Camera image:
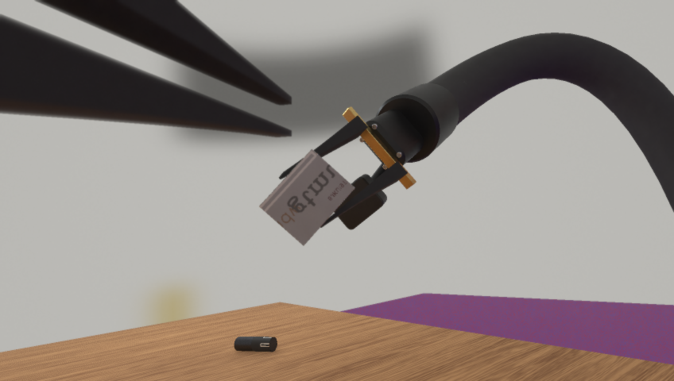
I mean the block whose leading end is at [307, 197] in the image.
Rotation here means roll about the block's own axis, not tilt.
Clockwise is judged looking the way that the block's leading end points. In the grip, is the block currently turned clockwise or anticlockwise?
clockwise
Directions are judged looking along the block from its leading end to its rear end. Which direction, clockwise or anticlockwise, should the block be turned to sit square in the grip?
clockwise
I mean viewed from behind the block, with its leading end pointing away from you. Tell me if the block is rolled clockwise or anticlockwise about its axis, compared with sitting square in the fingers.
clockwise
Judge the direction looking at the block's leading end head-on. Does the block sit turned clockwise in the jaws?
no
